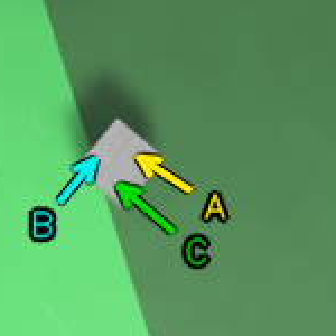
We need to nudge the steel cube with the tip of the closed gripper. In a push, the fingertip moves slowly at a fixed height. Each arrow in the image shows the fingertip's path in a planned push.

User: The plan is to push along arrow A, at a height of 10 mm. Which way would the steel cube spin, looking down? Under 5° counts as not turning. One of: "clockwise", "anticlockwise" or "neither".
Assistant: anticlockwise
